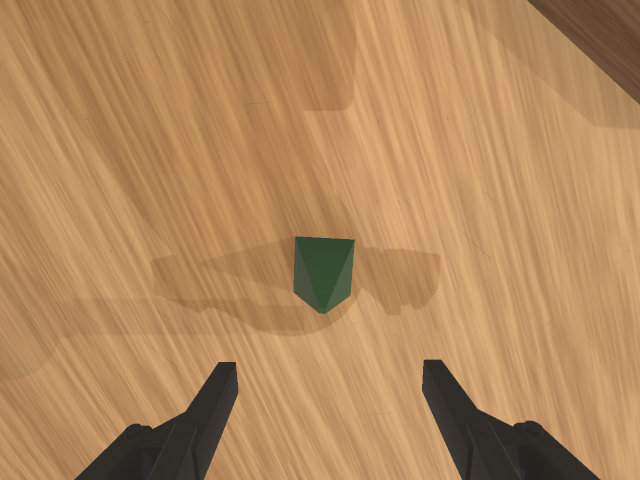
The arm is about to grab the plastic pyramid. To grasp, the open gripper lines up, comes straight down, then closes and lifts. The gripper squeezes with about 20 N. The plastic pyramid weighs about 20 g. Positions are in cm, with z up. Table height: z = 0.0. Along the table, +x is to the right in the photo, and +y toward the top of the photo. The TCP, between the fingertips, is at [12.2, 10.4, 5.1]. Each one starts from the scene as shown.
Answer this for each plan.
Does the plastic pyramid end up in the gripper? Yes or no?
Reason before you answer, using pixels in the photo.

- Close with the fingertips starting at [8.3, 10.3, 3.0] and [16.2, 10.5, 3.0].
Open fingertips: [249, 349] and [409, 347]
Their height above the table: 3.0 cm
Way in: clear.
Between the pads: nothing. They close 1.6 cm to the side of it.
Answer: No

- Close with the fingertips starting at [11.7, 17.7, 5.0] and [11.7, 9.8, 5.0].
Open fingertips: [315, 206] and [316, 387]
Their height above the table: 5.0 cm
Way in: clear.
The fingers overlap it by 0.7 cm from their tips.
Width at the pads: 0.5 cm
Once gripped, the pads press on it about 15° from head-on.
Weight: about 20 g
Center of mass: [323, 275], 0.0 cm horizontally from the middle of where it's gripped
The pads can hold that.
Answer: Yes

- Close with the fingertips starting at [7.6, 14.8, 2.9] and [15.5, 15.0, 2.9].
Open fingertips: [229, 263] and [399, 259]
Their height above the table: 2.9 cm
Way in: clear.
The fingers overlap it by 1.7 cm from their tips.
Width at the pads: 1.7 cm
Once gripped, the pads press on it about 15° from head-on.
Weight: about 20 g
Center of mass: [323, 275], 0.6 cm horizontally from the middle of where it's gripped
The pads can hold that.
Answer: Yes

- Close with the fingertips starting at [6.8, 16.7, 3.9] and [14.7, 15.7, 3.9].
Open fingertips: [202, 226] and [386, 249]
Their height above the table: 3.9 cm
Way in: clear.
Between the pads: nothing. They close 0.9 cm to the side of it.
Answer: No

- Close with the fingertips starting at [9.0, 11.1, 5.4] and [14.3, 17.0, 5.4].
Open fingertips: [250, 365] and [386, 227]
Their height above the table: 5.4 cm
Way in: clear.
The fingers overlap it by 0.3 cm from their tips.
Width at the pads: 0.5 cm
Once gripped, the pads press on it about 20° from head-on.
Weight: about 20 g
Center of mass: [323, 275], 0.0 cm horizontally from the middle of where it's gripped
The pads can hold that.
Answer: Yes

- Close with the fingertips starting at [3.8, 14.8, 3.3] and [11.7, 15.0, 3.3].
Open fingertips: [144, 265] and [317, 261]
Their height above the table: 3.3 cm
Way in: a finger hits the plastic pyramid at [318, 284].
Answer: No
